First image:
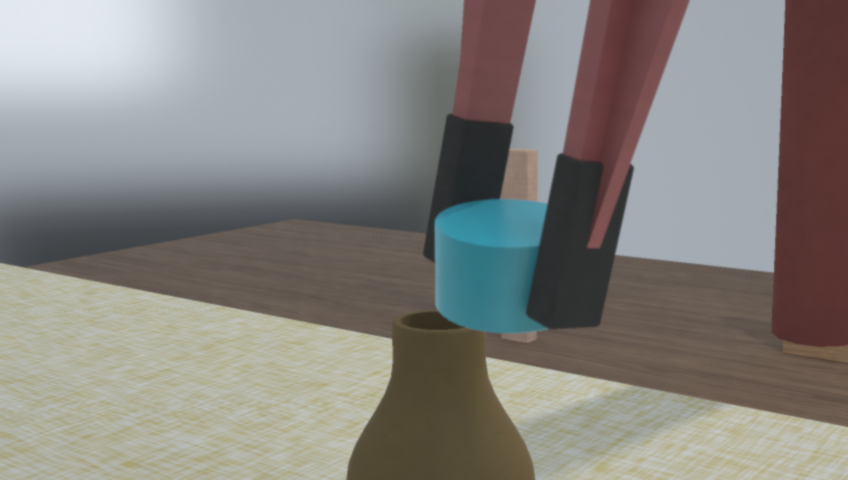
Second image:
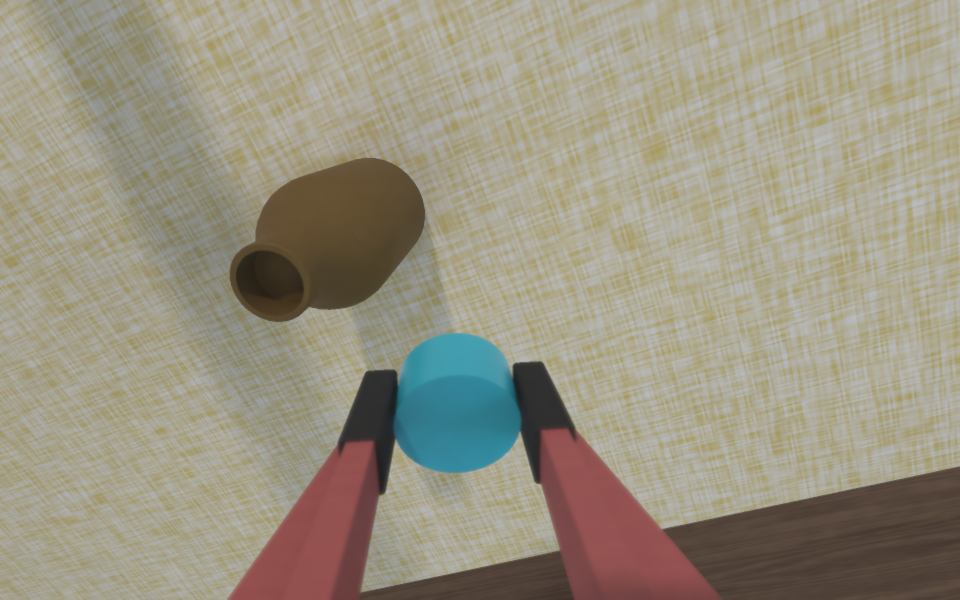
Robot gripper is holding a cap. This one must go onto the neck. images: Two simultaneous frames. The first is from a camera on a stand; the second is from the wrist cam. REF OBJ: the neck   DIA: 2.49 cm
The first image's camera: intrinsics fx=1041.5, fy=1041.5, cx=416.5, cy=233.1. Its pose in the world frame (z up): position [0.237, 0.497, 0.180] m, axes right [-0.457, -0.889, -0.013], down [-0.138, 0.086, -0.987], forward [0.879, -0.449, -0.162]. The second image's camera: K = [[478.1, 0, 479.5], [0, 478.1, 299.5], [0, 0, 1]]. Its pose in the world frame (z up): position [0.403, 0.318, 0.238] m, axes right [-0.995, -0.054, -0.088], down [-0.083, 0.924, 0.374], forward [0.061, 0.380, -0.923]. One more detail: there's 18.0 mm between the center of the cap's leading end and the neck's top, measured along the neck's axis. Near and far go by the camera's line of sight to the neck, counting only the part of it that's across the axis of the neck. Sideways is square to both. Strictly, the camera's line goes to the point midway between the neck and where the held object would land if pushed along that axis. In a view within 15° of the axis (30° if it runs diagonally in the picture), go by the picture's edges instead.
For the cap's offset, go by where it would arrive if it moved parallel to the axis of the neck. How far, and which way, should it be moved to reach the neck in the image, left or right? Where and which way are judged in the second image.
56 mm left
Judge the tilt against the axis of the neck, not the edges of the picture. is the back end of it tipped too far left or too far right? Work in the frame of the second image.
right
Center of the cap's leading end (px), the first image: (506, 303)
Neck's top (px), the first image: (438, 320)
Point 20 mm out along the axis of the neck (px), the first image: (438, 245)
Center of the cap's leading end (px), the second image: (455, 379)
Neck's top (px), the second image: (269, 283)
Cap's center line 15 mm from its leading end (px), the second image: (457, 418)
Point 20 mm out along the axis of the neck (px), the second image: (230, 311)
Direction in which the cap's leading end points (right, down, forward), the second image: [-0.07, -0.46, 0.89]
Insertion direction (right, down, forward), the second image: [0.09, -0.37, 0.92]
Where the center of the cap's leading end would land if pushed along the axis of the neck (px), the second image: (463, 347)
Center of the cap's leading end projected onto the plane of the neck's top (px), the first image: (506, 387)
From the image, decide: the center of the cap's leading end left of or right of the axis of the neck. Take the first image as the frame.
Right
